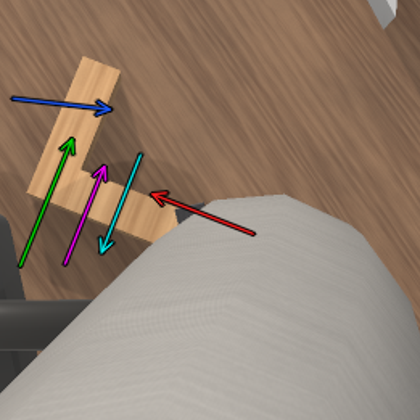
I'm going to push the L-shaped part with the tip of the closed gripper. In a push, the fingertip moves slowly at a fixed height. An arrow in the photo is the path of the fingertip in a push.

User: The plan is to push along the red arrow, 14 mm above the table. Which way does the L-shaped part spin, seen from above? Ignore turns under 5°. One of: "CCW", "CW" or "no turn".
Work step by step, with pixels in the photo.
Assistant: The push goes from (253, 233) to (152, 194).
In the photo, it goes mostly left.
The center of mass is at (103, 172).
The push's line passes through the center of mass.
Pushing left, through the center of mass, slides it with almost no turn.
Answer: no turn
